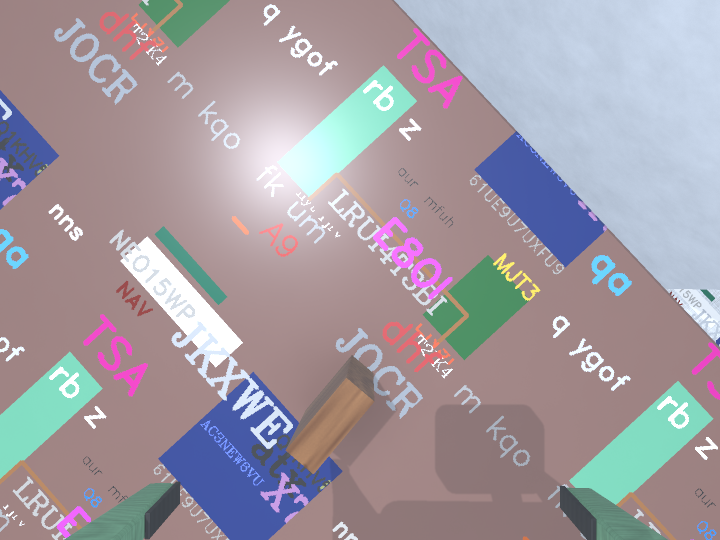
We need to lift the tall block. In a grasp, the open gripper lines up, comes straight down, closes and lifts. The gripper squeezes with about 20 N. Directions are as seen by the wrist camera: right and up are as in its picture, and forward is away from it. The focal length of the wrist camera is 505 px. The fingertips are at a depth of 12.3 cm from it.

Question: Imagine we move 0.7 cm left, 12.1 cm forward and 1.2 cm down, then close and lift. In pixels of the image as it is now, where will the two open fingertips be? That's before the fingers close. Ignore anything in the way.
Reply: [254, 406] and [444, 407]

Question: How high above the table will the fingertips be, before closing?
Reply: 4.8 cm

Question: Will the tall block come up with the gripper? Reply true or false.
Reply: true

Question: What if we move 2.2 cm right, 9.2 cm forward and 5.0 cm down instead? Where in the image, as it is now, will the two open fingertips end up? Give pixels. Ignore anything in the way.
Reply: [309, 514] and [526, 517]
